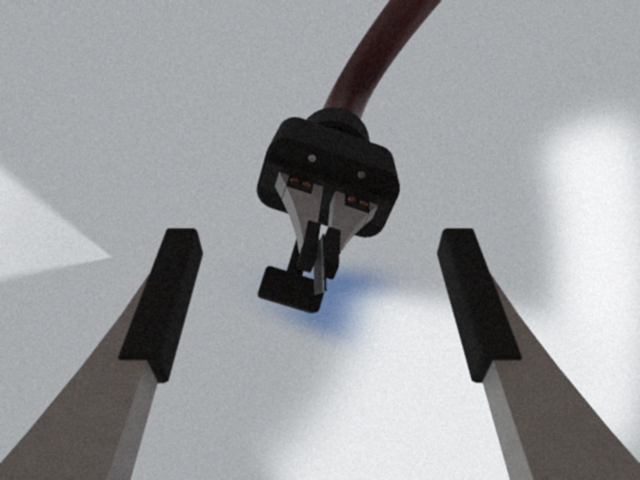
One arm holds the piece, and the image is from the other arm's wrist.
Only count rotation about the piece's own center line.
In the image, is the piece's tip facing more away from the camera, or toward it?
Toward
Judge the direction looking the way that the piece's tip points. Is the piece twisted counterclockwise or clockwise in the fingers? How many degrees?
Clockwise, 19°
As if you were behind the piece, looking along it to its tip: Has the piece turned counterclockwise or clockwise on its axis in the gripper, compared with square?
Clockwise
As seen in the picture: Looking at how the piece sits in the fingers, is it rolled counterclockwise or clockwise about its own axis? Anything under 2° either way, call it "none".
Counterclockwise
